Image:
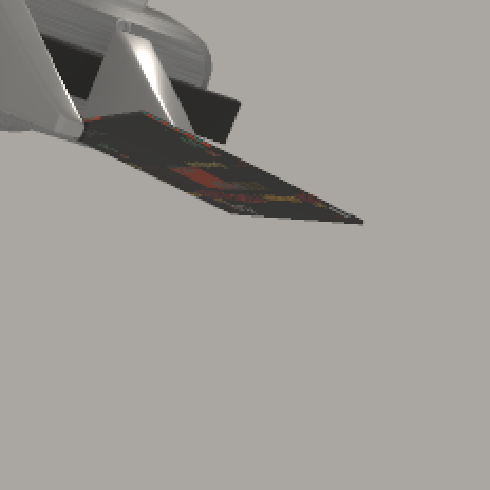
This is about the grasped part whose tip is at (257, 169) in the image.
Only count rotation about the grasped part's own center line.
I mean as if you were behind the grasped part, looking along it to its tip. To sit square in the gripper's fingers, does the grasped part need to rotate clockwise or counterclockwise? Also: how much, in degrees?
9 degrees clockwise
